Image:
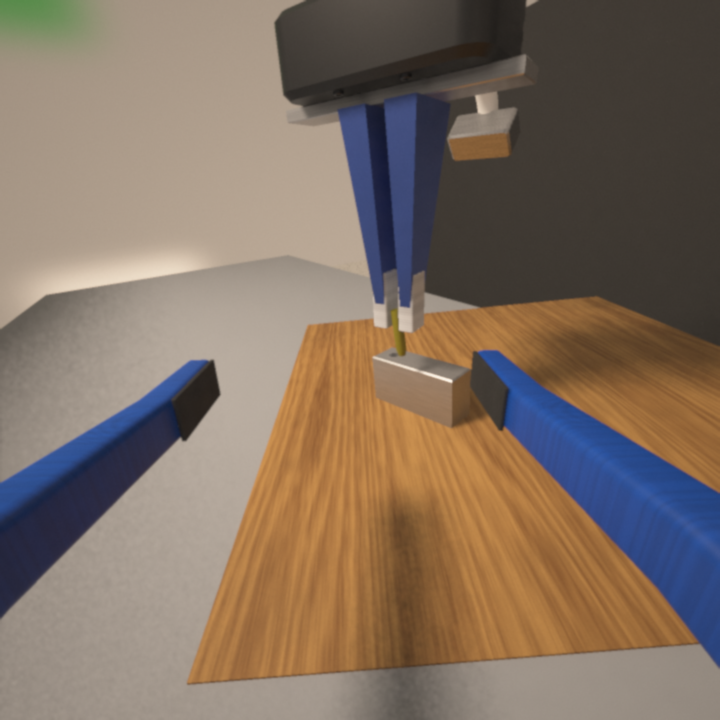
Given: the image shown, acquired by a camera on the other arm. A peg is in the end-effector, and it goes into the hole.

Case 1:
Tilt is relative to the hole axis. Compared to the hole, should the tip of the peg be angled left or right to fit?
Left.
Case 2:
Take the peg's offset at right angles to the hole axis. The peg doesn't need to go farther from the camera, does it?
Yes, it does.
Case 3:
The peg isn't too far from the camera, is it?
No, it isn't.
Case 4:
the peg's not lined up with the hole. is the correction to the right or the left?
to the left
